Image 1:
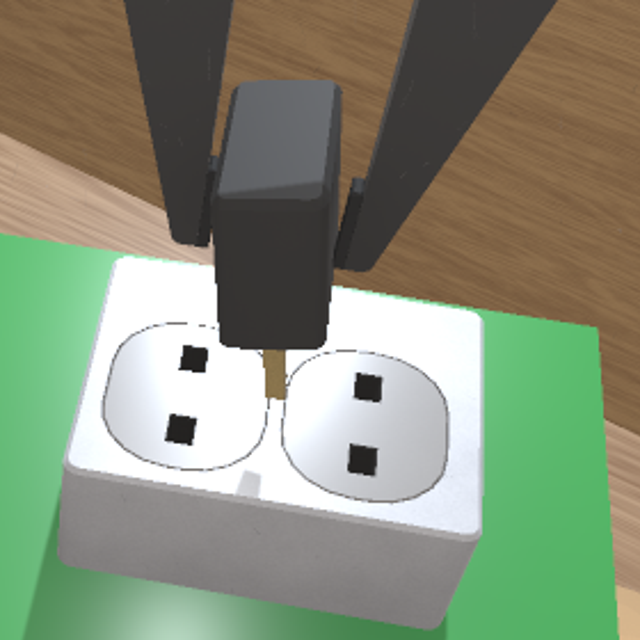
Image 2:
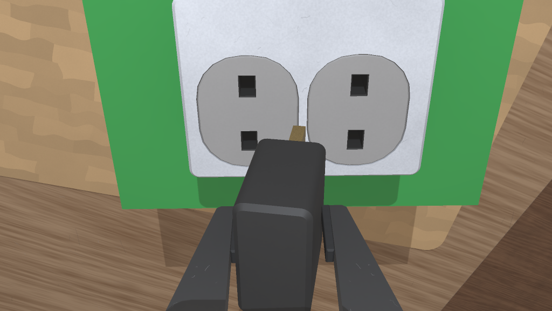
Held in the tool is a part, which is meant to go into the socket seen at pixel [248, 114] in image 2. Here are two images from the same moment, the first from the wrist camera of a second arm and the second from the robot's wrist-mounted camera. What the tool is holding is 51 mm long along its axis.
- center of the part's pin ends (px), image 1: [280, 352]
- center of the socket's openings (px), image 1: [187, 393]
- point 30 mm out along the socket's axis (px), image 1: [204, 290]
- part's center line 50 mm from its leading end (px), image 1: [278, 141]
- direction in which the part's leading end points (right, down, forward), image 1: [0.13, 0.63, 0.76]
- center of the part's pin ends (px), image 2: [299, 162]
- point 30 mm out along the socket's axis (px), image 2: [244, 159]
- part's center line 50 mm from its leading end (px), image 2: [272, 265]
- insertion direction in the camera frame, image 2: [-0.01, -0.53, 0.85]
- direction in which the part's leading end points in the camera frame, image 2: [0.17, -0.52, 0.83]
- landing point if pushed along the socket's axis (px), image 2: [296, 129]
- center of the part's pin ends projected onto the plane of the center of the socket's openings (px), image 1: [263, 426]
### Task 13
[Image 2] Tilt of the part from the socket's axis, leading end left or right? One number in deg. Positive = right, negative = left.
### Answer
10
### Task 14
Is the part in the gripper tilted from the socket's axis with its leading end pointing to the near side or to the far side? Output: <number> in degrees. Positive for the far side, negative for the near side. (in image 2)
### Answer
0
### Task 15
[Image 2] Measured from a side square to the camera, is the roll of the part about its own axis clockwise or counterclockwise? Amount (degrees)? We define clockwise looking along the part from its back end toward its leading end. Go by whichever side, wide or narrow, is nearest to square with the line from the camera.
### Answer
counterclockwise, 11°
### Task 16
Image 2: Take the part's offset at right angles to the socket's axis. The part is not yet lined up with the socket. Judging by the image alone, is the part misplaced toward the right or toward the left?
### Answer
Toward the right
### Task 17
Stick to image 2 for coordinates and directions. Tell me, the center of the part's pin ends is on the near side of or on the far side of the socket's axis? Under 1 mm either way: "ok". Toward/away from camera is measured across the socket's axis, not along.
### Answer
far side
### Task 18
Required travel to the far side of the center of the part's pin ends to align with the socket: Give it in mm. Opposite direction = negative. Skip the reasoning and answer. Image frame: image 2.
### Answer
-6
